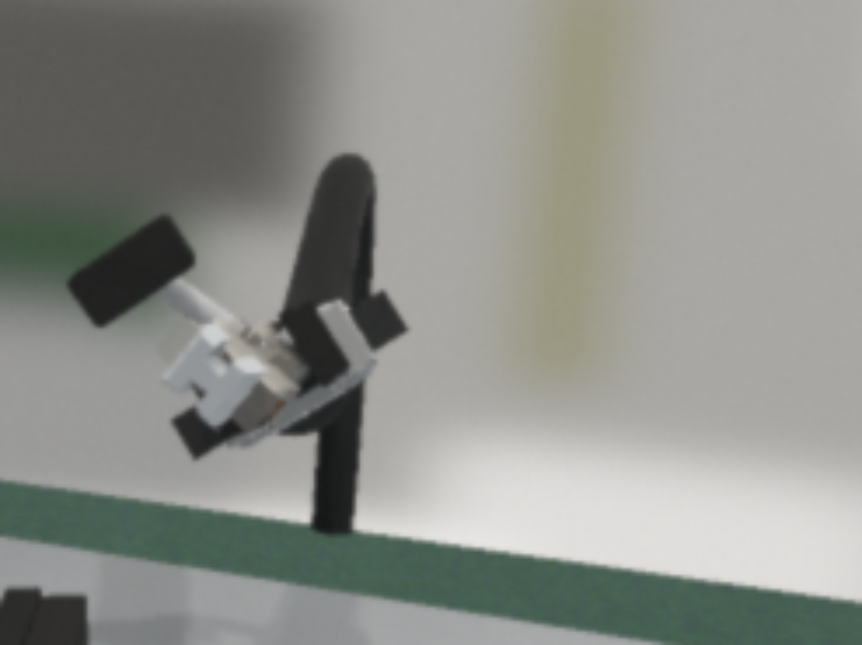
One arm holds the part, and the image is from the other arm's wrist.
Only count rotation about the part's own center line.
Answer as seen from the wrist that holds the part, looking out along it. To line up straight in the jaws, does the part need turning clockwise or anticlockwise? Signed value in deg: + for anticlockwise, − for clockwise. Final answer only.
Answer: 18

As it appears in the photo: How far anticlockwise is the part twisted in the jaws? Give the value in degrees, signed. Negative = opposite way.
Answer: 18
